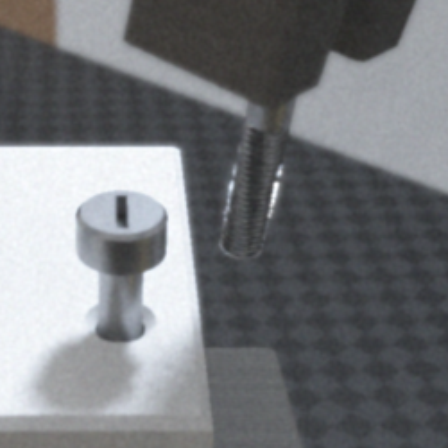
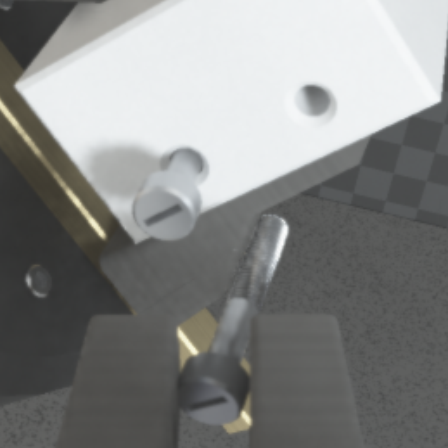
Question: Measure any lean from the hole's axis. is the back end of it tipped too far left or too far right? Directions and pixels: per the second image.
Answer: left
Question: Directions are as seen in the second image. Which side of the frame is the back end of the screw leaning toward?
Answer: Left
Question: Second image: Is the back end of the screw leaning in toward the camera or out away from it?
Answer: away
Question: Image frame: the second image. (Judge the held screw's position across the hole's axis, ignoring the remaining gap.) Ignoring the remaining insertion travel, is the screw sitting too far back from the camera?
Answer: Yes.
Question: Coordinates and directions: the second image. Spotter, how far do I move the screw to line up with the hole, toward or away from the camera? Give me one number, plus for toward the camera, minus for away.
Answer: +16.0 mm
